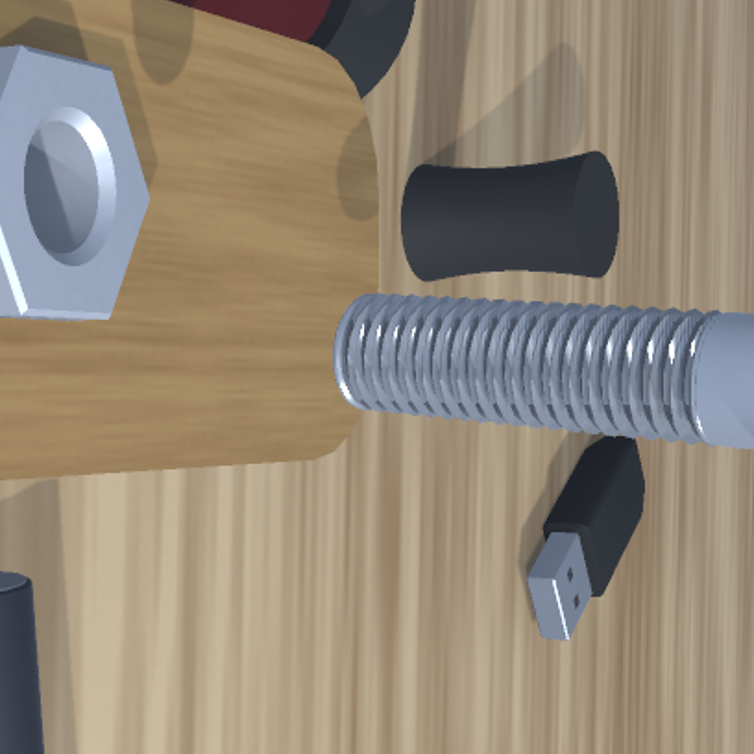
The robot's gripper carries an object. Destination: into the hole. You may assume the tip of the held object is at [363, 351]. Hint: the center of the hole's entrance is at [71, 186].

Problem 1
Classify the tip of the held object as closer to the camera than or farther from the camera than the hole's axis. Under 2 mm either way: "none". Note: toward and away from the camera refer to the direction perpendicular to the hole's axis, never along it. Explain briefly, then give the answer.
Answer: Tip at [363, 351], hole at [71, 186]
Gap along the axis ≈ 12.4 mm
Pushed straight in, it lands at [205, 352]
Its miss has a component of 128.2 px farther from the camera
Scale that way ≈ 8.27 px/mm
Offset = 128.2 / 8.27 = 15.5 mm
=> Farther
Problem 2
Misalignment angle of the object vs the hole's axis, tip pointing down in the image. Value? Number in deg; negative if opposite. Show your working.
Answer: Tip at [363, 351]
20 mm back along its center line: [645, 373]
If it were straight, that would be at [661, 349]
The difference has a component of 21.6 px down in the image
At about 16.63 px/mm, that's 21.6 / 16.63 = 1.3 mm
Its rear end leans asin(1.3 / 20) = 4° that way, so its tip points up in the image
=> -4
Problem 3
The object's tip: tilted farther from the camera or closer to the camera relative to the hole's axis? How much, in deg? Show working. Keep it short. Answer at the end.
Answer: If it were straight, the object would be seen about 63° from end-on
It's seen about 56° from end-on
Its rear end leans 63 - 56 = 7° closer to the camera, so its tip points farther from the camera
=> Farther, 7°
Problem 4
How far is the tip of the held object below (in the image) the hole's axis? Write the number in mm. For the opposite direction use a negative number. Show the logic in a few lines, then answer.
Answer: Tip at [363, 351], hole at [71, 186]
Gap along the axis ≈ 12.4 mm
Pushed straight in, it lands at [205, 352]
Its miss has a component of 169.9 px down in the image
Scale that way ≈ 15.06 px/mm
Offset = 169.9 / 15.06 = 11.3 mm
=> 11.3
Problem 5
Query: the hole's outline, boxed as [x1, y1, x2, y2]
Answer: [32, 119, 108, 252]
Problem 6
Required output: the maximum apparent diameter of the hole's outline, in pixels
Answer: 133 px
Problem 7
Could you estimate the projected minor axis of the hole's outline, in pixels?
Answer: 76 px
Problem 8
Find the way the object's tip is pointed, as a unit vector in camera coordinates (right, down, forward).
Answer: [-0.75, -0.10, 0.66]
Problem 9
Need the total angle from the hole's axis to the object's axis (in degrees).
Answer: 8°
